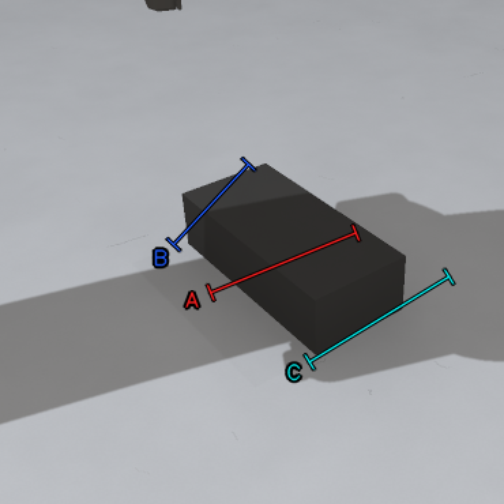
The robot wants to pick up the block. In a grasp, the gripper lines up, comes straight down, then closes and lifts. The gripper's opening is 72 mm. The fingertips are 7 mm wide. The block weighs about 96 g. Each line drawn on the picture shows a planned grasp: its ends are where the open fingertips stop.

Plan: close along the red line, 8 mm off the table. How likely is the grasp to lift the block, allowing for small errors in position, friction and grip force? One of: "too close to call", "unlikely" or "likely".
likely
